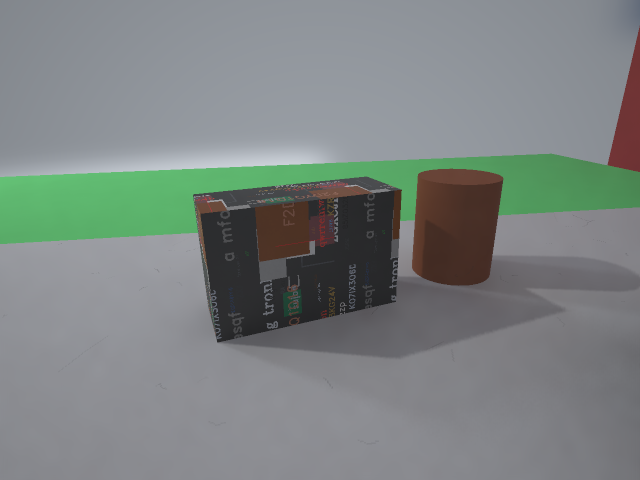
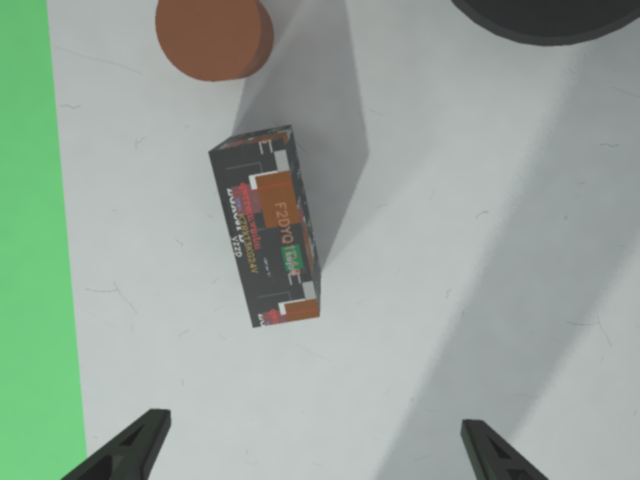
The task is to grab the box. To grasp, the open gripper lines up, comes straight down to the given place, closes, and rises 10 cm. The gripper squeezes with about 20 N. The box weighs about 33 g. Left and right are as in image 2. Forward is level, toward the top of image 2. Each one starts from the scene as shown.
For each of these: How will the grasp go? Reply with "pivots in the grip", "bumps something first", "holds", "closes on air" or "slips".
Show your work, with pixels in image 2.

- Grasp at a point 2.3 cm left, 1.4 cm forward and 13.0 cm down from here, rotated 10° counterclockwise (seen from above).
Open fingertips: (200, 225) and (345, 206)
Their height above the table: 2.9 cm
Way in: clear.
The fingers overlap it by 2.4 cm from their tips.
Width at the pads: 3.0 cm
Once gripped, the pads press on it head-on.
Weight: about 33 g
Center of mass: (273, 221), 0.3 cm horizontally from the middle of where it's gripped
The pads can hold that.
Answer: holds

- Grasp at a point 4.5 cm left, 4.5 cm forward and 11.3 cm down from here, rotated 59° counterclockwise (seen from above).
Open fingertips: (177, 221) and (257, 83)
Their height above the table: 4.5 cm
Way in: clear.
The fingers overlap it by 0.8 cm from their tips.
They meet a corner or a slope.
That's too steep for friction to hold.
Answer: slips

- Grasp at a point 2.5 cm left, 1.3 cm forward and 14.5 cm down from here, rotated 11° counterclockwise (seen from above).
Open fingertips: (204, 221) and (340, 199)
Their height above the table: 1.3 cm
Way in: clear.
The fingers overlap it by 3.9 cm from their tips.
Width at the pads: 3.0 cm
Once gripped, the pads press on it head-on.
Weight: about 33 g
Center of mass: (273, 221), 0.2 cm horizontally from the middle of where it's gripped
The pads can hold that.
Answer: holds

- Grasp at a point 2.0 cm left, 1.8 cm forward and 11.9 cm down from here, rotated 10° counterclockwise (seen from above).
Open fingertips: (201, 225) and (353, 204)
Their height above the table: 4.0 cm
Way in: clear.
The fingers overlap it by 1.3 cm from their tips.
Width at the pads: 3.0 cm
Once gripped, the pads press on it head-on.
Weight: about 33 g
Center of mass: (273, 221), 0.6 cm horizontally from the middle of where it's gripped
The pads can hold that.
Answer: holds

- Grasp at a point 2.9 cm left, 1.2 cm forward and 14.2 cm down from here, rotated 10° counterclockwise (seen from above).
Open fingertips: (195, 223) and (333, 205)
Their height above the table: 1.6 cm
Way in: clear.
The fingers overlap it by 3.7 cm from their tips.
Width at the pads: 3.1 cm
Once gripped, the pads press on it head-on.
Weight: about 33 g
Center of mass: (273, 221), 0.2 cm horizontally from the middle of where it's gripped
The pads can hold that.
Answer: holds
